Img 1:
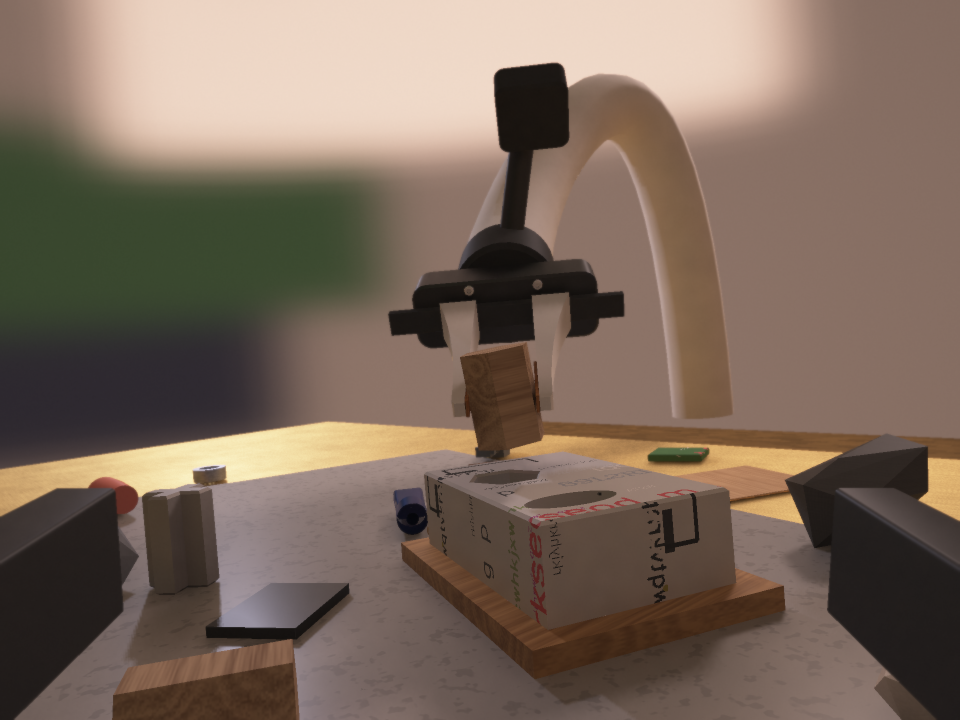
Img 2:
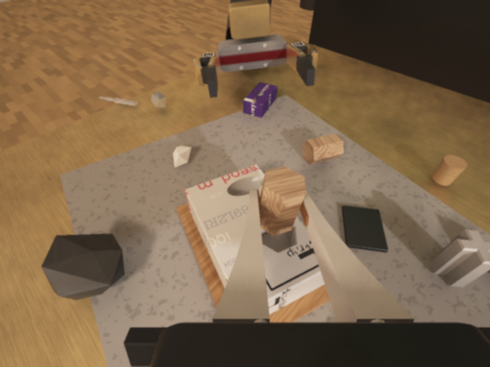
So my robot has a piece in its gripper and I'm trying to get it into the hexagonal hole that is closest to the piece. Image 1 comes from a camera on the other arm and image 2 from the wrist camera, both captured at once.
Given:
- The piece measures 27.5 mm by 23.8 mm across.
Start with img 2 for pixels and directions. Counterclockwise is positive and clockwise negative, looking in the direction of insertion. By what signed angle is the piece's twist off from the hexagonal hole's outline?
-3°

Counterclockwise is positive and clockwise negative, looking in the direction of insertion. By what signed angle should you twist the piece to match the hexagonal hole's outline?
+3°

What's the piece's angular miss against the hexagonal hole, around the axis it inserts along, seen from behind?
3 degrees clockwise

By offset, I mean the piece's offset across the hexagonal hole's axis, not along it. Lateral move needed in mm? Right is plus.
4.3 mm

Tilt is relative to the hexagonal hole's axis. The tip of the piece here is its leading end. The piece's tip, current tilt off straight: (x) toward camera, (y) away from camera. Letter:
x

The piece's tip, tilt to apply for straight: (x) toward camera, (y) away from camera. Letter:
y

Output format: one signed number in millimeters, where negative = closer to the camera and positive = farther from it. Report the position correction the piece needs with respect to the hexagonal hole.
-2.0

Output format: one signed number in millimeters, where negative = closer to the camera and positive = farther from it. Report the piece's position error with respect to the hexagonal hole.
2.0

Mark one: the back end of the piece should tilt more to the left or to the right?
left

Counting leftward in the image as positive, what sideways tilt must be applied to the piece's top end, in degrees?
6°
